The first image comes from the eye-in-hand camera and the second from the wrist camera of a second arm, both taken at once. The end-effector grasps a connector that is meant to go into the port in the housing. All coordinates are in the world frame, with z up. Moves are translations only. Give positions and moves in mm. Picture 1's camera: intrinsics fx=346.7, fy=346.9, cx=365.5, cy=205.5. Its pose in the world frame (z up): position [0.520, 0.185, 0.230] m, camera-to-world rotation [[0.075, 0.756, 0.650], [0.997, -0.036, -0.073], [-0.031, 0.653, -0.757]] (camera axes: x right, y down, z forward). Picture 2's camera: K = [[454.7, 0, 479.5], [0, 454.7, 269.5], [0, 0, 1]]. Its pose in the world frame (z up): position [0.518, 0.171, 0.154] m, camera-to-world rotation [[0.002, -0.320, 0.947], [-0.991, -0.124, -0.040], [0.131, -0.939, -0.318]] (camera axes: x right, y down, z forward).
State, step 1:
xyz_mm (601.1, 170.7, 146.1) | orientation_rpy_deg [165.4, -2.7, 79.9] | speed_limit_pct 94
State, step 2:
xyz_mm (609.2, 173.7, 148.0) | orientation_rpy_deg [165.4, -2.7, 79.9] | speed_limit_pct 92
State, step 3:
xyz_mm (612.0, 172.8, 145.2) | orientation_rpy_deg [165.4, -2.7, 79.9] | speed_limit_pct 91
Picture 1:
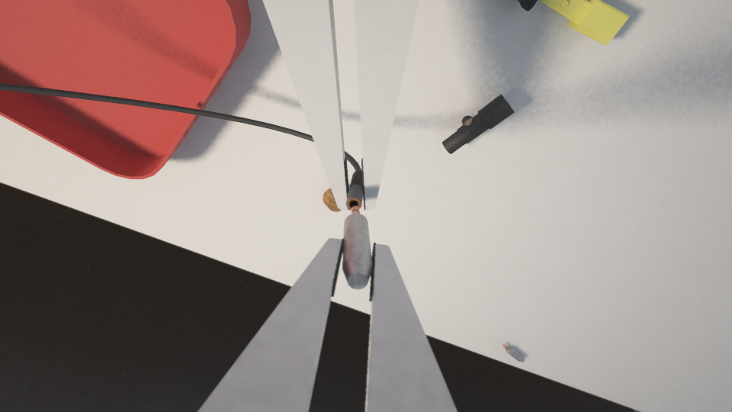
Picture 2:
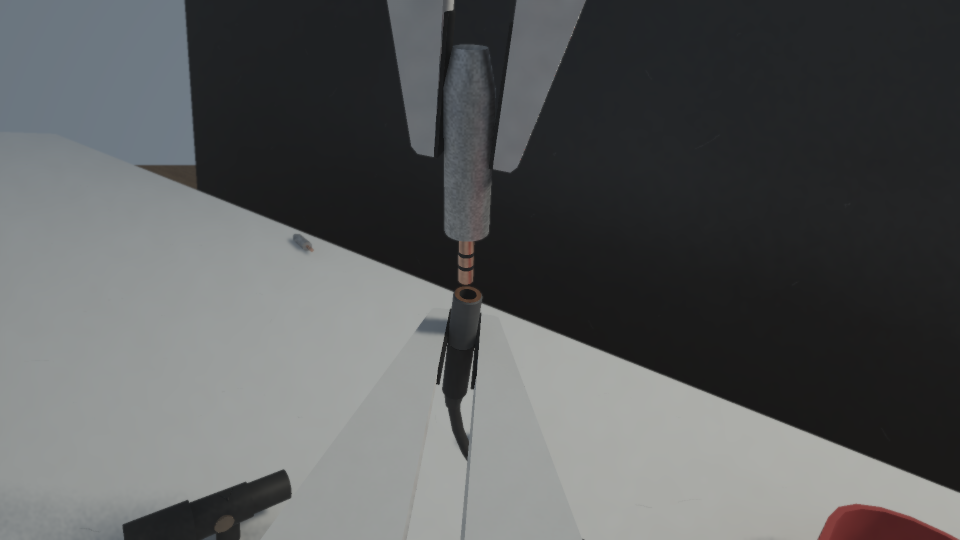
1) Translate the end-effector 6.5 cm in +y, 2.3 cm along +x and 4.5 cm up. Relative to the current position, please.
(23.0, 65.0, 45.0)
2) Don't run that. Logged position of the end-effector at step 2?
(609.2, 173.7, 148.0)
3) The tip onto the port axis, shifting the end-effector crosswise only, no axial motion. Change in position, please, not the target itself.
(-0.8, -0.9, -0.2)
